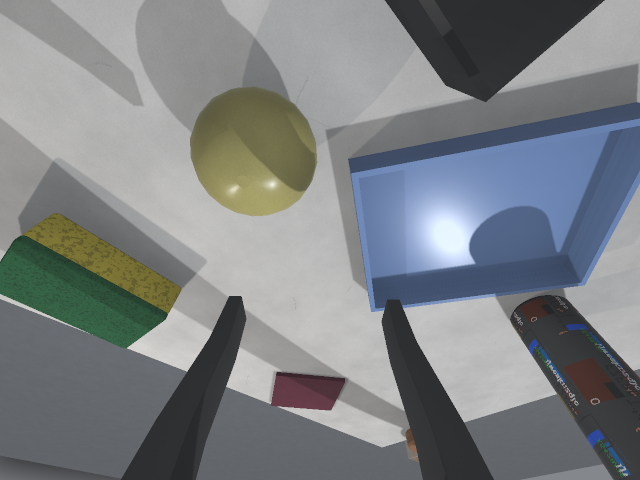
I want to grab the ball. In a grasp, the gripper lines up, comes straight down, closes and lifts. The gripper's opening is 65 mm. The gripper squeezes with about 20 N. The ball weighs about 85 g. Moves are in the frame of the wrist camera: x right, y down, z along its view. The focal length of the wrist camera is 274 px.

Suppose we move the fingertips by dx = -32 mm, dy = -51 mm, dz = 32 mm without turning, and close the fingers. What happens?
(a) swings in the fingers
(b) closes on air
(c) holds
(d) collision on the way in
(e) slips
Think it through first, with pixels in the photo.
Open fingertips: [204, 206] and [316, 209]
Their height above the table: 39 mm
Way in: clear.
The fingers overlap it by 19 mm from their tips.
They meet a corner or a slope.
That's too steep for friction to hold.
Answer: e
